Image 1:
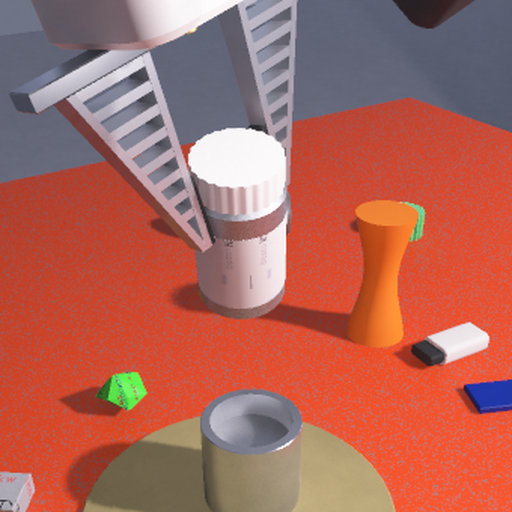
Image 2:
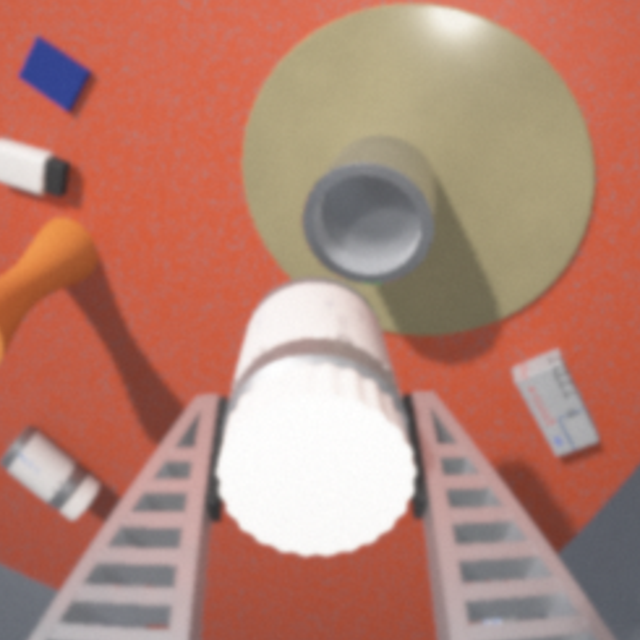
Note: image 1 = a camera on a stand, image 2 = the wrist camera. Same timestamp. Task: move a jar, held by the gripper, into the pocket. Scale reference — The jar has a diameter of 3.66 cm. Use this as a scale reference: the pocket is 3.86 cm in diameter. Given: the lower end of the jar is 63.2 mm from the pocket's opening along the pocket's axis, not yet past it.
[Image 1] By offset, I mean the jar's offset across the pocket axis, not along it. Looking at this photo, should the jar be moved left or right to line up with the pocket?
It should be moved right.

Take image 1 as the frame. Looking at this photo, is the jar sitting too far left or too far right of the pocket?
It's sitting too far left.

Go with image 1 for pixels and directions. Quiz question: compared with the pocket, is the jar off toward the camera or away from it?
Away from it

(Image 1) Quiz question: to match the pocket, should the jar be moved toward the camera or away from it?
Toward it

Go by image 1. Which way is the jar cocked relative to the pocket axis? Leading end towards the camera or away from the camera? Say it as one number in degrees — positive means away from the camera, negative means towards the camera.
16

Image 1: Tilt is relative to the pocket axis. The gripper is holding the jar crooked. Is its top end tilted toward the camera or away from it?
toward
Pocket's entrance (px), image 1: (251, 419)
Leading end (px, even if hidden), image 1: (242, 290)
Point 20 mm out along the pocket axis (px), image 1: (250, 385)
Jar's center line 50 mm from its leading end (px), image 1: (238, 197)
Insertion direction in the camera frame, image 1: [0.00, 0.82, 0.58]
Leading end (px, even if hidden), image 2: (314, 337)
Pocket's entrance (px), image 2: (366, 226)
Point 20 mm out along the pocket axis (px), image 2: (358, 247)
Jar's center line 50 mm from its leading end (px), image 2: (315, 429)
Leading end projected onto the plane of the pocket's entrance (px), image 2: (351, 248)
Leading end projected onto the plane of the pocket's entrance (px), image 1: (244, 405)

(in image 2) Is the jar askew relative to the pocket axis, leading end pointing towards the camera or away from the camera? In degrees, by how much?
Away, 14°

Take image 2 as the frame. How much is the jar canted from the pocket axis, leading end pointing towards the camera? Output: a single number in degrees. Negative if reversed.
-14

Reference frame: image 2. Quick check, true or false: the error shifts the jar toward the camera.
False
